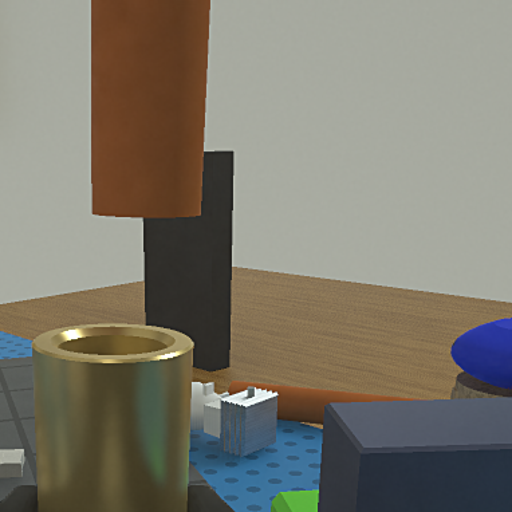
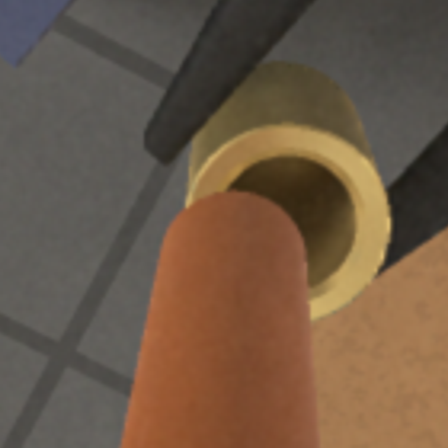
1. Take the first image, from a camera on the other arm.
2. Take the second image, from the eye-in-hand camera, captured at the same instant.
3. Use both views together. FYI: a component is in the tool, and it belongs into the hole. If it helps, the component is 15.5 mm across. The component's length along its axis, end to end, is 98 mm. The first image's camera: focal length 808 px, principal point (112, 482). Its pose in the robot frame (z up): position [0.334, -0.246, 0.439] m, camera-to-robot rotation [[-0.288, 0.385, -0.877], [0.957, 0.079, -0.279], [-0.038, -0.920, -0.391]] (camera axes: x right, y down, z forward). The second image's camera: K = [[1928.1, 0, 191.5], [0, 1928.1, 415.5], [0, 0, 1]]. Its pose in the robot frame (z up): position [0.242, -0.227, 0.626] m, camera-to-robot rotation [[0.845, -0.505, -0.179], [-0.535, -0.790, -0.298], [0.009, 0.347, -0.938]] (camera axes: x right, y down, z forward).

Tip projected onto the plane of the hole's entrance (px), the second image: (233, 225)
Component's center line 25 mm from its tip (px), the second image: (228, 331)
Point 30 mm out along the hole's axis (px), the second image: (294, 297)
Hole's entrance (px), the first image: (112, 339)
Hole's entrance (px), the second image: (286, 226)
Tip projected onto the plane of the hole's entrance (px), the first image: (144, 334)
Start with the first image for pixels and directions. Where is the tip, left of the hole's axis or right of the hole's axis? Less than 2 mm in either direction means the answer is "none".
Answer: Right
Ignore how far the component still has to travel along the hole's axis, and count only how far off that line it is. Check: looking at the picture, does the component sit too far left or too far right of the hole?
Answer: Too far right
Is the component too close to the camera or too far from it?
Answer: Too far
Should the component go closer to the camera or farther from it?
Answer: Closer
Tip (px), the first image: (146, 213)
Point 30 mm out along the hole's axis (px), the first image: (112, 114)
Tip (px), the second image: (233, 262)
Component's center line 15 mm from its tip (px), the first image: (148, 97)
